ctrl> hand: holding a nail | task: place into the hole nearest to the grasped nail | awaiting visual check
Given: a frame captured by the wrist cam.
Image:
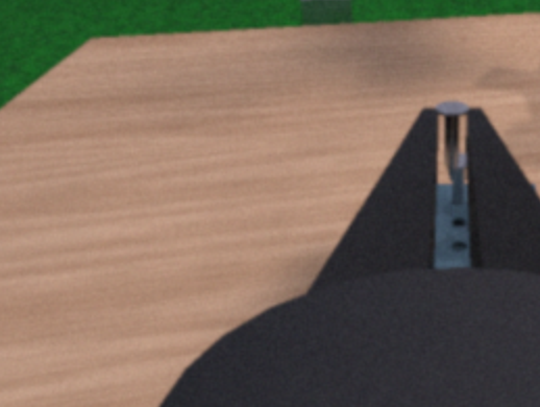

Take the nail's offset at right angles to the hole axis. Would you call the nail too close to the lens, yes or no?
Yes

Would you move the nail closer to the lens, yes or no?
No

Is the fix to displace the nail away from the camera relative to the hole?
Yes

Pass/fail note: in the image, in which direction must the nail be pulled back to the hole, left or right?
Right
